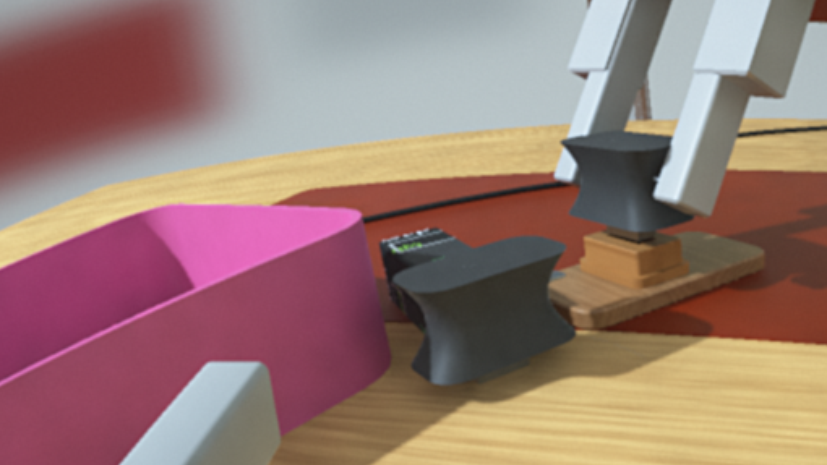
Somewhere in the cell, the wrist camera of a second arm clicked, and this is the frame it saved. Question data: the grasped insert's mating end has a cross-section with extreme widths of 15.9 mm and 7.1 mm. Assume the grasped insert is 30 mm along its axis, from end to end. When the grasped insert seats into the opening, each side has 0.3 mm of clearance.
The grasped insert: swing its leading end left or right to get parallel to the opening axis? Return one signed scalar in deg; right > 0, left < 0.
0
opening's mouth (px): (631, 237)
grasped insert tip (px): (631, 234)
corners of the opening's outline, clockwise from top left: (606, 235), (624, 230), (657, 238), (638, 244)
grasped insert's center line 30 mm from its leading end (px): (622, 141)
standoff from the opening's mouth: 0.9 mm
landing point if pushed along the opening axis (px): (631, 237)
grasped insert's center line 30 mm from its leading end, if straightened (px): (622, 141)
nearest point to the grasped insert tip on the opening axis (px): (631, 234)
